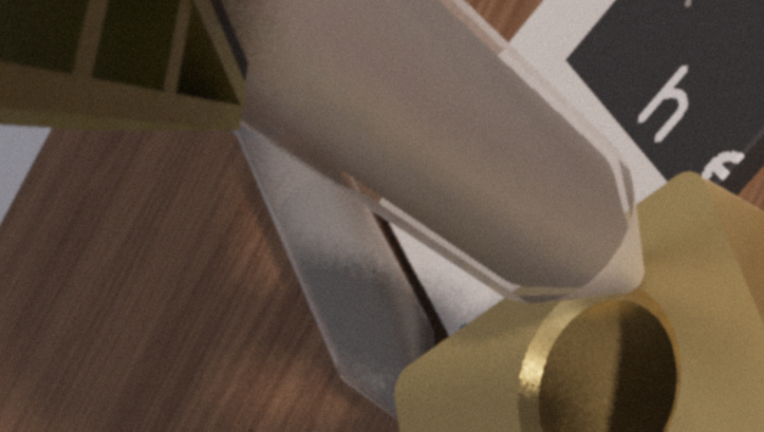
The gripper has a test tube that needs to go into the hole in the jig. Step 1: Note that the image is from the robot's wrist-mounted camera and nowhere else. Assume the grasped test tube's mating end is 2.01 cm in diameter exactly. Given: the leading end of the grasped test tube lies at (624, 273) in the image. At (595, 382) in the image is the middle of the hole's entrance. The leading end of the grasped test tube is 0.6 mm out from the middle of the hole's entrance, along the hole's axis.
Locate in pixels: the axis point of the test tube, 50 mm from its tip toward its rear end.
(368, 68)
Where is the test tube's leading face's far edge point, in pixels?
(608, 267)
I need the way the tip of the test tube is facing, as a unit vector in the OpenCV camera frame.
[0.49, 0.47, 0.73]
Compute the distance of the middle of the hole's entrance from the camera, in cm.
14.0 cm
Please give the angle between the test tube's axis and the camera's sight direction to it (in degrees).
34°
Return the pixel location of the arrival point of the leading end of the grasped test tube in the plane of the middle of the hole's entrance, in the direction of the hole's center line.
(628, 275)
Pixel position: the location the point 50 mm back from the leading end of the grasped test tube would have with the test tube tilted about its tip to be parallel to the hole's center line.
(287, 126)
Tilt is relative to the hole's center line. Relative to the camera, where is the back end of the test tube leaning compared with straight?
Toward the camera
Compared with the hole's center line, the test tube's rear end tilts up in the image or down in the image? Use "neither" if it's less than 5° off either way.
Up
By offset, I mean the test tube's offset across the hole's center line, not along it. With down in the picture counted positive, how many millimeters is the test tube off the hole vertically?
-13.0 mm
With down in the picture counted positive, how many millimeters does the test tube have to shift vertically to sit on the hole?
13.0 mm
